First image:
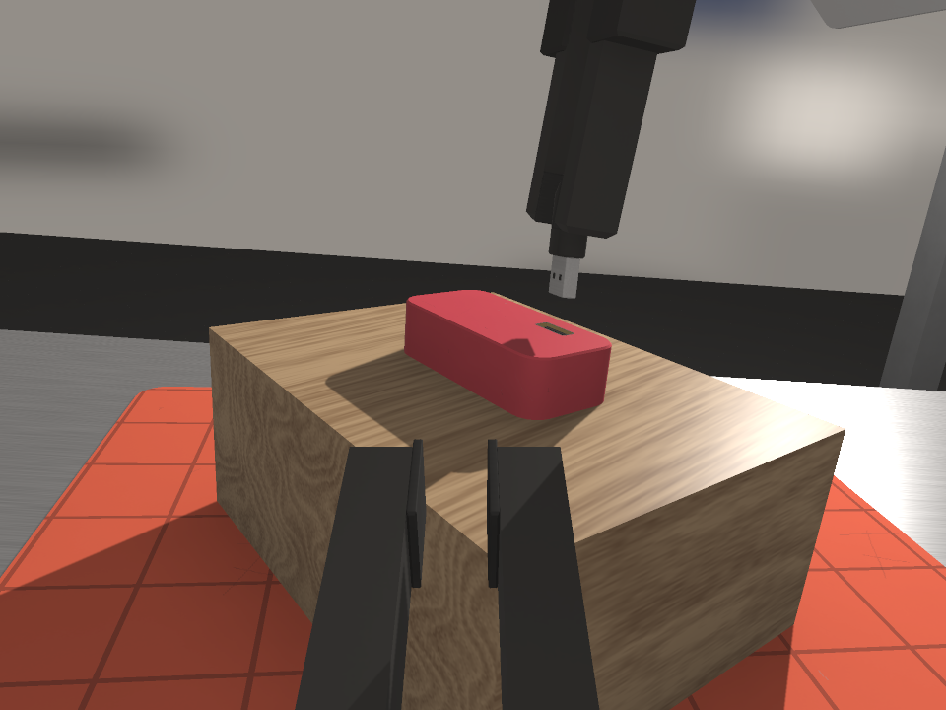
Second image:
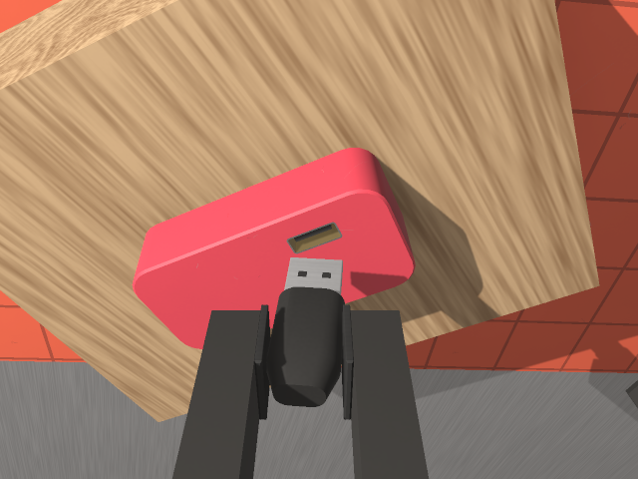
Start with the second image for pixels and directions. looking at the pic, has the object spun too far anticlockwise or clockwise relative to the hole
clockwise
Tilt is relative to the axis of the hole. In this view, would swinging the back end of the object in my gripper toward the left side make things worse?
Yes
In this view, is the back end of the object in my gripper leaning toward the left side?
Yes
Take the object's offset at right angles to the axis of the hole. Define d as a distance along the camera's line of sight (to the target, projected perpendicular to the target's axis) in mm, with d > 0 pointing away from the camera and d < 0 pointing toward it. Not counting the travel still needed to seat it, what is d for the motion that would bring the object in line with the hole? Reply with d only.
1.0
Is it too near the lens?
Yes
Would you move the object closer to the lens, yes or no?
No
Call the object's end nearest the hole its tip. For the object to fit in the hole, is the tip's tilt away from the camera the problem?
Yes
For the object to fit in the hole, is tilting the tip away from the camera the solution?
No
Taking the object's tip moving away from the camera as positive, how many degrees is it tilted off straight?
3°
